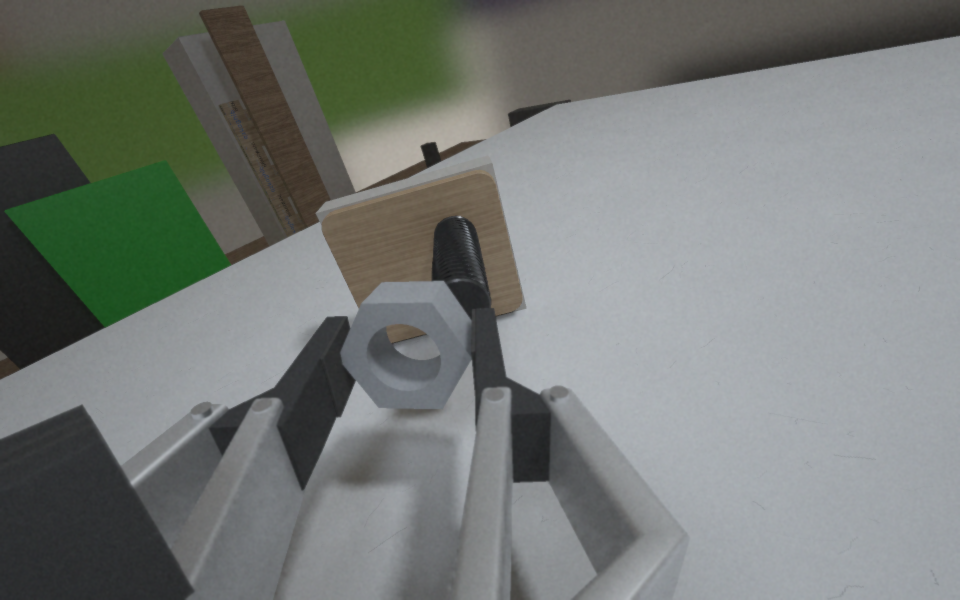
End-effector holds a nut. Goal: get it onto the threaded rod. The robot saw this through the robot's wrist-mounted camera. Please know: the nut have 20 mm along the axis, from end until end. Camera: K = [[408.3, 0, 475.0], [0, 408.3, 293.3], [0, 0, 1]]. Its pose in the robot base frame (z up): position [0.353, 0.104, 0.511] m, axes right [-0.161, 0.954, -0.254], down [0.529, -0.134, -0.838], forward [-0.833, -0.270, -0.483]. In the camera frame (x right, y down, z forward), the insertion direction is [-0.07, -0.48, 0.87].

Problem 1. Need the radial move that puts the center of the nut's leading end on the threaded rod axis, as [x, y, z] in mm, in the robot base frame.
[-4.0, 16.4, 1.1]
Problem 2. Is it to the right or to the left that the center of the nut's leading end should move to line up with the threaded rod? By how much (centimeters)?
1.58 cm right
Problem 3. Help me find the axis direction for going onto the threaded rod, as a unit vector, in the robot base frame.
[-0.97, -0.24, 0.00]
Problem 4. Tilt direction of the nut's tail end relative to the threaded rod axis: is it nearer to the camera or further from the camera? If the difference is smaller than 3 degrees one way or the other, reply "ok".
nearer
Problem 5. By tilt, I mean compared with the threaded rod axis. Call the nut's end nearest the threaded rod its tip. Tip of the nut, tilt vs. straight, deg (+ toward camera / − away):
-8°
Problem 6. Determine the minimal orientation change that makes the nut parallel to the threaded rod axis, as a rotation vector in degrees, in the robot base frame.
[-3, 10, 8]
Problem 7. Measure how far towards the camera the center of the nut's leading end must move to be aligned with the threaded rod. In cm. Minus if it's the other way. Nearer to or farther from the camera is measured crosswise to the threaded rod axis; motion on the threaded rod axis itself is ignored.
0.61
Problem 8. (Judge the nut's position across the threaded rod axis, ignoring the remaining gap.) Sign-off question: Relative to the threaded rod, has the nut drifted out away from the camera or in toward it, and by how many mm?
Out away from the camera, 6.1 mm
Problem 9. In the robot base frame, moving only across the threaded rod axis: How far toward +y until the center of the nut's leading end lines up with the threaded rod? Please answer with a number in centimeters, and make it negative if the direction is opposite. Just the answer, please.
1.64
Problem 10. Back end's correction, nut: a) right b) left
a
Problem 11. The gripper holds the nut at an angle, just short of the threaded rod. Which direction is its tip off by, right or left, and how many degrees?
Right, 11 degrees
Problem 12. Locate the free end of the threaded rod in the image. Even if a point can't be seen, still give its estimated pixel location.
(461, 306)
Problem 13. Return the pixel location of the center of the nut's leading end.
(418, 330)
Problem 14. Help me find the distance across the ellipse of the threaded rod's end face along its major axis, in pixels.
57
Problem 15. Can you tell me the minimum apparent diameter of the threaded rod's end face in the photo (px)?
49
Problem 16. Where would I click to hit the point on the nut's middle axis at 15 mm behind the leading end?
(407, 350)
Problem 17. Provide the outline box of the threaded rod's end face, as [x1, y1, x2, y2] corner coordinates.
[432, 281, 489, 330]
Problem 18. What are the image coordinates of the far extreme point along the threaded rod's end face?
(460, 330)
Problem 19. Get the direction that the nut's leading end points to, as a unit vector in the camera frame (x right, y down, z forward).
[0.11, -0.35, 0.93]
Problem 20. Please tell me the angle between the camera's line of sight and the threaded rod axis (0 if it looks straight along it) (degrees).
31
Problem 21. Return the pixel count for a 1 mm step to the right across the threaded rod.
2.6
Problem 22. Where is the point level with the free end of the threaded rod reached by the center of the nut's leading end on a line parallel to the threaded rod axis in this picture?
(419, 320)
